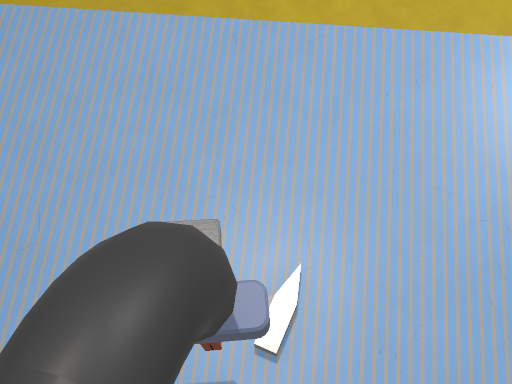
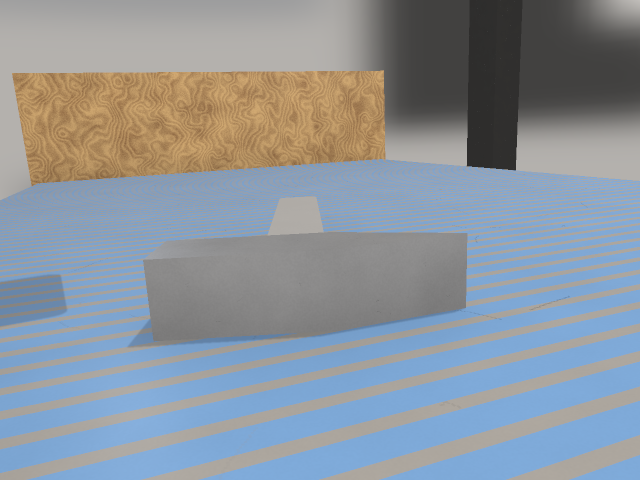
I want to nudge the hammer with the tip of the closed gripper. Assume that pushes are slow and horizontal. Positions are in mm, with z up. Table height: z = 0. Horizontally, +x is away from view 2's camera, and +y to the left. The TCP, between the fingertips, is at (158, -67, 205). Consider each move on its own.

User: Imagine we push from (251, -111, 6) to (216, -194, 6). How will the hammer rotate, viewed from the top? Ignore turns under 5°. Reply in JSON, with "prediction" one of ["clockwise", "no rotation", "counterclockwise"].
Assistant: {"prediction": "clockwise"}

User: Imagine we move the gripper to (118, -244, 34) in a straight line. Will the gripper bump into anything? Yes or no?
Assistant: No

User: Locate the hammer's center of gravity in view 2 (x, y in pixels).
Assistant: (286, 275)

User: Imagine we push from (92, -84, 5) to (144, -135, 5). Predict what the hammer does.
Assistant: It slides, and turns clockwise by about 25° (seen from above).

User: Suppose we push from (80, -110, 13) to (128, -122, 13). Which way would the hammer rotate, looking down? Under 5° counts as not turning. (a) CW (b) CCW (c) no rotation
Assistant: a

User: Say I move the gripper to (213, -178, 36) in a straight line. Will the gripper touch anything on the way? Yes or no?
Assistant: No
